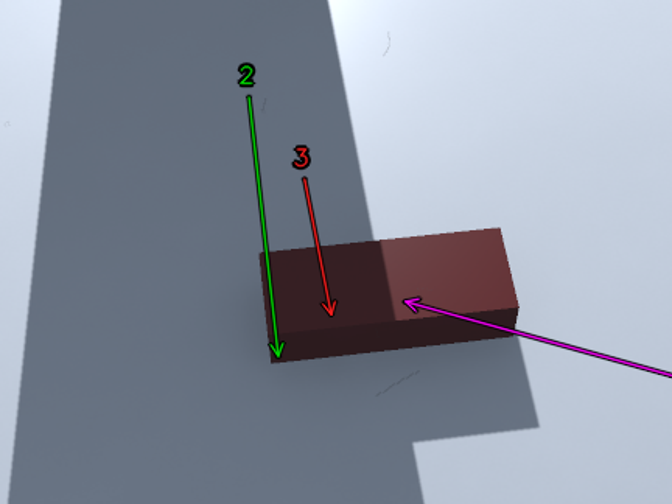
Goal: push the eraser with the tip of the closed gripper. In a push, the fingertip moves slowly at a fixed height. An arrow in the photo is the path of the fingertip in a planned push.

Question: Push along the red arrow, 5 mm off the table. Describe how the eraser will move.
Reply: It slides, and turns counterclockwise by about 35° (seen from above).
